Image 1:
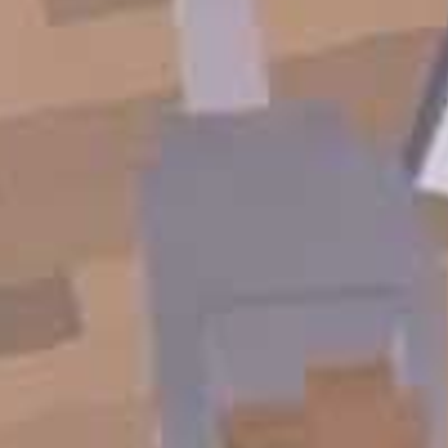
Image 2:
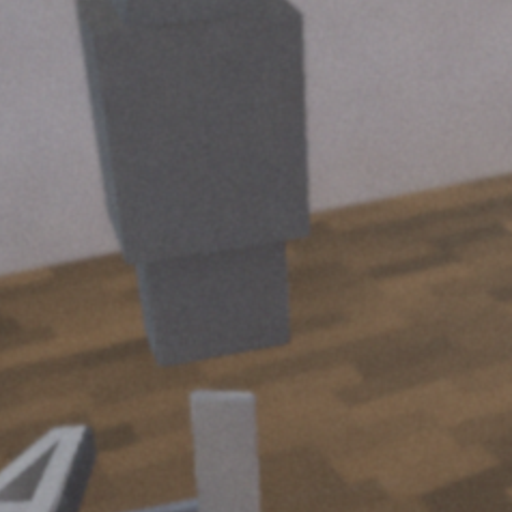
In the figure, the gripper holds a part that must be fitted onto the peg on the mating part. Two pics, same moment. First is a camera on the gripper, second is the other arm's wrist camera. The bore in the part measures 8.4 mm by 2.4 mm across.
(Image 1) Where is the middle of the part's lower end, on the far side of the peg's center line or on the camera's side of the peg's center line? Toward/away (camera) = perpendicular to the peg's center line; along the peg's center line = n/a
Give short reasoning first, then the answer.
Image 1: leading end at (249, 162), peg at (235, 139)
Image 2: leading end at (217, 336), peg at (222, 393)
Let g be the gap along the axis, d the offset away from image 1's camera, and s the offset to the right in image 1
s ≈ 0.8 mm
In image 1 it looks 1.8 mm out along the axis: 0.39 g + 0.92 d - 0.01 s = 1.8
In image 2 it looks 6.4 mm out along the axis: 0.84 g + 0.52 d - 0.16 s = 6.4
Solving: g = 8.9 mm, d = -1.8 mm
=> camera's side
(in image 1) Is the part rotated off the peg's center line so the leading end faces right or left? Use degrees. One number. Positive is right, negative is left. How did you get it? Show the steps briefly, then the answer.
Leading end at (249, 162)
30 mm back along its center line: (293, 337)
If it were straight, that would be at (278, 341)
The difference has a component of 15.6 px right
At about 15.04 px/mm, that's 15.6 / 15.04 = 1.0 mm
Its back end leans asin(1.0 / 30) = 2° that way, so its leading end points left
=> -2
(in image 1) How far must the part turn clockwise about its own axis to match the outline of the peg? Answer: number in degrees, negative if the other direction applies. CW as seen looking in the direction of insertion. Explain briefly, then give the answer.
Across its leading end, its midline runs from (152, 169) to (344, 155)
Matched to the peg, that would run from (157, 136) to (339, 186)
So it's rolled about 21° counterclockwise
=> 21
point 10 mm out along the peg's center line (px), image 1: (242, 189)
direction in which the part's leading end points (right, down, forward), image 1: [-0.12, -0.51, 0.85]
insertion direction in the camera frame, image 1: [-0.09, -0.52, 0.85]
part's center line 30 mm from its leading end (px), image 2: (191, 69)
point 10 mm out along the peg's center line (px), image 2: (218, 319)
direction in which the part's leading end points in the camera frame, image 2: [0.01, 0.80, 0.59]
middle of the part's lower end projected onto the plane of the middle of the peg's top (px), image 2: (220, 402)
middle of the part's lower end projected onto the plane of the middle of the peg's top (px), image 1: (242, 118)
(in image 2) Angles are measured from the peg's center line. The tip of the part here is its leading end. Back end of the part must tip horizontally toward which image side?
Right
